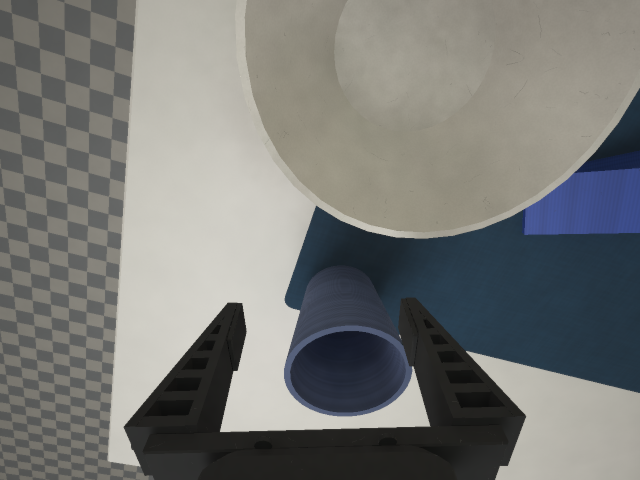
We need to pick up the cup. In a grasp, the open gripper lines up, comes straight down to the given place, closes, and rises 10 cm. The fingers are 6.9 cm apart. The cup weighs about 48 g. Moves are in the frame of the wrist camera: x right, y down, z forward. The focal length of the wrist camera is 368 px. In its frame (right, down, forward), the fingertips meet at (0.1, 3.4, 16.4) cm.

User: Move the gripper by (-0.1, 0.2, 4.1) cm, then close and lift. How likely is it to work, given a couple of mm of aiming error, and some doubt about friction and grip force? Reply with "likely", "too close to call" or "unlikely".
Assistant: unlikely
